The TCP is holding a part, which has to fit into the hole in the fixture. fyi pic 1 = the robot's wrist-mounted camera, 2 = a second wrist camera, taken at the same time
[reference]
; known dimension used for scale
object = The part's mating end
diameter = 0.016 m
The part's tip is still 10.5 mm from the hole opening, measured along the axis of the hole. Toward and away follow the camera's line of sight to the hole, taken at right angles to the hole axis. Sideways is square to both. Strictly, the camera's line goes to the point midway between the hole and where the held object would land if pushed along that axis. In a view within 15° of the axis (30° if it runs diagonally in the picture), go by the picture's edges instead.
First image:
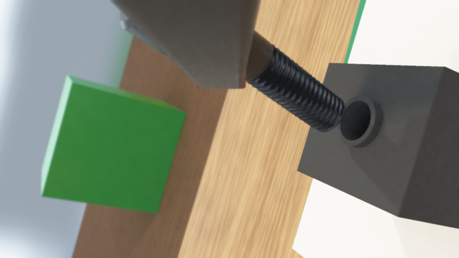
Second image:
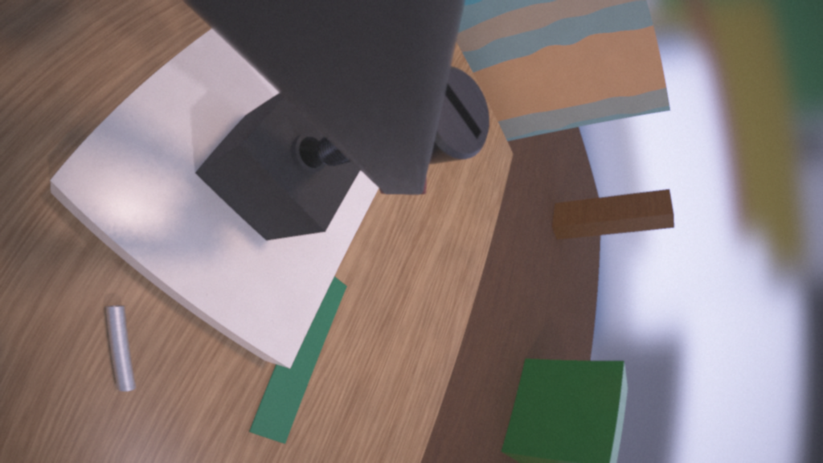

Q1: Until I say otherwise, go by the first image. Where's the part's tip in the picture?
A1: (329, 115)

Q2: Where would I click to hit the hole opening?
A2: (354, 120)

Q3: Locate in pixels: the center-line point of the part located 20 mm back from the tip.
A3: (296, 90)

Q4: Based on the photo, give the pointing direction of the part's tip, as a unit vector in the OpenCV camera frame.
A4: [0.73, 0.43, 0.53]

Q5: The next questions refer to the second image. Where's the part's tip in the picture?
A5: (330, 150)

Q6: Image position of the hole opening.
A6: (312, 152)

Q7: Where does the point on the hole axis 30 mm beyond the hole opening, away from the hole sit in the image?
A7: (354, 136)

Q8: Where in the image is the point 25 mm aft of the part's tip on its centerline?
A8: (357, 141)

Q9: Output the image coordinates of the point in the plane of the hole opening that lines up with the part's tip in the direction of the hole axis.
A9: (317, 155)

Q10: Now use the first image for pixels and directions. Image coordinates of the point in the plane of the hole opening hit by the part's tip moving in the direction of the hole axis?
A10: (348, 121)

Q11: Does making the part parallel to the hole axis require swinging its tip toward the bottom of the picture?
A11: no

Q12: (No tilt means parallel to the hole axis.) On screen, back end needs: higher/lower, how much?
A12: Lower, 14°

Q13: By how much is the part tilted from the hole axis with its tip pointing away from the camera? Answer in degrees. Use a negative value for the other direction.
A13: 6

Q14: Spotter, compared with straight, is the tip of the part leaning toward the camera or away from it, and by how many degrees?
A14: Away from the camera, 6°

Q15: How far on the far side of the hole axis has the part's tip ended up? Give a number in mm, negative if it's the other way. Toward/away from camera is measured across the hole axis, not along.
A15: 3.2

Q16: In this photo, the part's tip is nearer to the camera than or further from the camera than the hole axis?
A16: further

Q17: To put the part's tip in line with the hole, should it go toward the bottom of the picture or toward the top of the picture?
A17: up

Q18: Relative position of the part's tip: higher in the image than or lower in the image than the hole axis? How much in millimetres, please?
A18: 1.1 mm lower

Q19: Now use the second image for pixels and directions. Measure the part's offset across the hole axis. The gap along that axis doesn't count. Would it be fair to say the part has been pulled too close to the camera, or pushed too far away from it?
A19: pushed

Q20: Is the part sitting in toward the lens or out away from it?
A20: out
